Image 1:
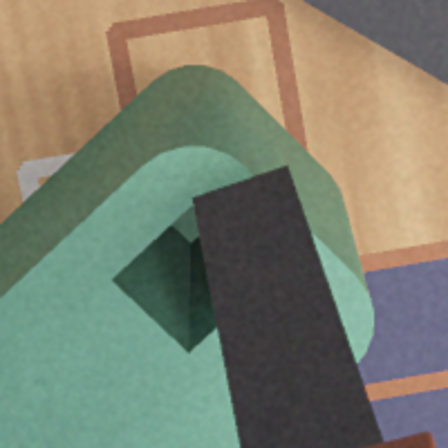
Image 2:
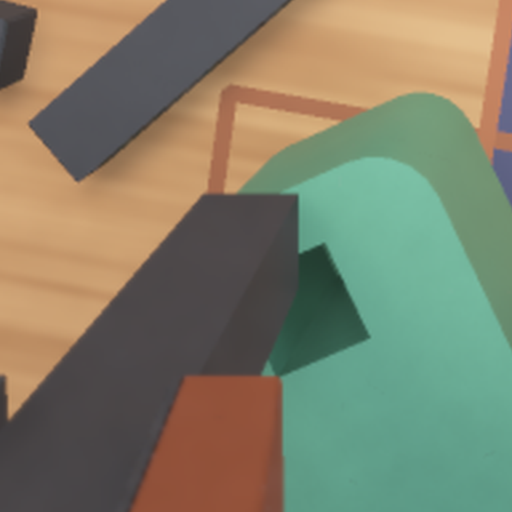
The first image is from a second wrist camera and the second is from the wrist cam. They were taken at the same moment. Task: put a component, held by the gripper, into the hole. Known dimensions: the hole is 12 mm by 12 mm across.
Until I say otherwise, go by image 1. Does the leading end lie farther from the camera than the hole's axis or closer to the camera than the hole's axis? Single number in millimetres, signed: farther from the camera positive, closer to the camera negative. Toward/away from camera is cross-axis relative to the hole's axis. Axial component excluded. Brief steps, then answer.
Image 1: leading end at (254, 222), hole at (190, 280)
Image 2: leading end at (251, 239), hole at (300, 310)
Let g be the gap along the axis, d the offset away from image 1's camera, and s the offset to the right in image 1
s ≈ 7.1 mm
In image 1 it looks -6.1 mm out along the axis: 0.36 g + 0.93 d - 0.05 s = -6.1
In image 2 it looks -3.5 mm out along the axis: 0.4 g - 0.24 d - 0.88 s = -3.5
Solving: g = 2.6 mm, d = -7.2 mm
=> -7.2
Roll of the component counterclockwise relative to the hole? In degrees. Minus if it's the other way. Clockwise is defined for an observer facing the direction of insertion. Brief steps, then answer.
Across its leading end, its midline runs from (211, 237) to (297, 207)
Matched to the hole, that would run from (221, 252) to (287, 192)
So it's rolled about 26° clockwise
=> -26
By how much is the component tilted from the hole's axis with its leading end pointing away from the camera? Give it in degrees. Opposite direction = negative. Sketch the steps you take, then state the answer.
If it were straight, the component would be seen about 19° from end-on
It's seen about 25° from end-on
Its rear end leans 25 - 19 = 6° farther from the camera, so its leading end points closer to the camera
=> -6
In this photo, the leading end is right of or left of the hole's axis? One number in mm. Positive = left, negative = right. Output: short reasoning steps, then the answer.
Leading end at (254, 222), hole at (190, 280)
Gap along the axis ≈ 2.7 mm
Pushed straight in, it lands at (253, 214)
Its miss has a component of 66.0 px right
Scale that way ≈ 9.32 px/mm
Offset = 66.0 / 9.32 = 7.1 mm
=> -7.1
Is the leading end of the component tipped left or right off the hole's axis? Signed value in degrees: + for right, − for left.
-4
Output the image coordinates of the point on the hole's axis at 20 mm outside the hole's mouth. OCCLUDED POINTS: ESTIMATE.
(188, 356)
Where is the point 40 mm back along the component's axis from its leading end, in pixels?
(308, 419)
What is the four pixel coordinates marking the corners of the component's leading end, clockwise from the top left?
(197, 198), (284, 168), (310, 246), (225, 276)
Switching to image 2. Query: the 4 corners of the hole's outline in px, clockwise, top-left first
(231, 283), (325, 242), (370, 338), (276, 378)
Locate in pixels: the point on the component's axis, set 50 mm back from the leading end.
(147, 410)
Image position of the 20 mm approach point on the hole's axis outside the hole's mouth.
(255, 382)
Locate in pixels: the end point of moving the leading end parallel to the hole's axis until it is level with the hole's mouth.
(257, 232)
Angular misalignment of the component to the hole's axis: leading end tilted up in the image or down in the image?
Down
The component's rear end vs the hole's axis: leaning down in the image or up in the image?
Up
